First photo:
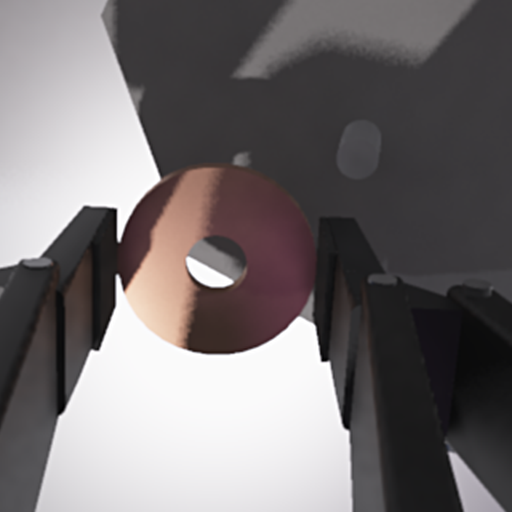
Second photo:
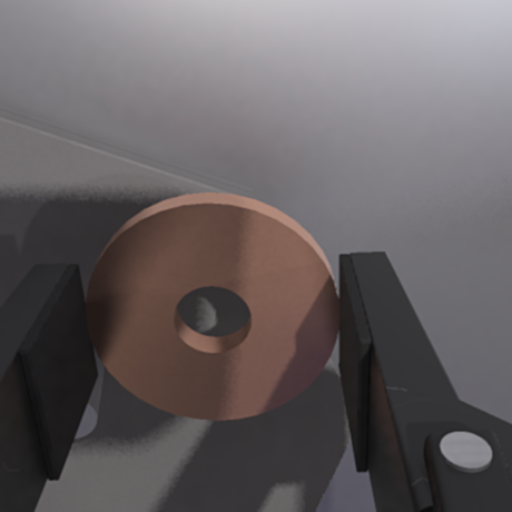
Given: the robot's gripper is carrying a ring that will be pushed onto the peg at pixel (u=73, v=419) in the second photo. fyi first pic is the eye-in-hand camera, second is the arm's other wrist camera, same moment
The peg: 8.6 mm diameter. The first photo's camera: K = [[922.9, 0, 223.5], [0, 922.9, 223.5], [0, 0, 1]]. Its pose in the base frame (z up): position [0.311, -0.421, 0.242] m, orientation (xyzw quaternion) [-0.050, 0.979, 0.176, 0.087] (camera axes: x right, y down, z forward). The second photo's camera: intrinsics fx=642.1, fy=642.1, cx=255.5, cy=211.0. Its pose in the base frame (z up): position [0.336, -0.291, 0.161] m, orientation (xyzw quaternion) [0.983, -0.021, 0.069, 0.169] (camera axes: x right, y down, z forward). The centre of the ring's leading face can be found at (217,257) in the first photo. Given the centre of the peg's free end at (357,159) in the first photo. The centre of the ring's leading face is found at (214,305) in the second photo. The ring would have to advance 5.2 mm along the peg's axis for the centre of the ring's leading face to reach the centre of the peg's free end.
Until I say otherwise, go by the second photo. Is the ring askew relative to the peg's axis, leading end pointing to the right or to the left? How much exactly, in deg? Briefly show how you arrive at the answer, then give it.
Leading end at (214,305)
10 mm back along its center line: (210,339)
If it were straight, that would be at (219,334)
The difference has a component of 9.2 px to the left
At about 6.3 px/mm, that's 9.2 / 6.3 = 1.5 mm
Its rear end leans asin(1.5 / 10) = 9° that way, so its leading end points to the right
So: 9 degrees right

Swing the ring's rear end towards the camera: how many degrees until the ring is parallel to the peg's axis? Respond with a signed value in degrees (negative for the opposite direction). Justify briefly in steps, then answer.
If it were straight, the ring would be seen about 28° from end-on
It's seen about 32° from end-on
Its rear end leans 32 - 28 = 4° further from the camera, so its leading end points nearer to the camera
So: 4

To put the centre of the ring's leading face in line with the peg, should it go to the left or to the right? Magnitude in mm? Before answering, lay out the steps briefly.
Leading end at (214,305), peg at (73,419)
Gap along the axis ≈ 5.2 mm
Pushed straight on, it lands at (212,292)
Its miss has a component of 133.2 px to the right
Scale that way ≈ 5.53 px/mm
Offset = 133.2 / 5.53 = 24.1 mm
So: 24.1 mm left

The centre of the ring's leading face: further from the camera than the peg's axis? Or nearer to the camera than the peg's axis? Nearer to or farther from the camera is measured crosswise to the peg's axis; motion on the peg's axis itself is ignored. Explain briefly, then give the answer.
The second photo: leading end at (214,305), peg at (73,419)
The first photo: leading end at (217,257), peg at (357,159)
Let g be the gap along the axis, d the offset away from the second photo's camera, and s the offset to the right in the second photo
s ≈ 24.1 mm
In the second photo it looks -21.1 mm out along the axis: 0.6 g + 0.79 d - 0.12 s = -21.1
In the first photo it looks 26.4 mm out along the axis: 0.28 g - 0.96 d - 0.04 s = 26.4
Solving: g = 5.2 mm, d = -27.0 mm
So: nearer

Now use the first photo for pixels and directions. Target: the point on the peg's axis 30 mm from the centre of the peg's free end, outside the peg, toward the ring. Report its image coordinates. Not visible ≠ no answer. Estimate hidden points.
(348,205)

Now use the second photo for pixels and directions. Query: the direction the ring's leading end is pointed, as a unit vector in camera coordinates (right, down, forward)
[0.01, -0.40, 0.92]

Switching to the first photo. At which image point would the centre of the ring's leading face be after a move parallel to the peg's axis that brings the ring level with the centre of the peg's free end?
(221,249)

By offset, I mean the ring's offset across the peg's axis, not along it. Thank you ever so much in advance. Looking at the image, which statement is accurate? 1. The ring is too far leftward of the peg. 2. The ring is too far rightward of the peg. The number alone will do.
1

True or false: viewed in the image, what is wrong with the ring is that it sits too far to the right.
False
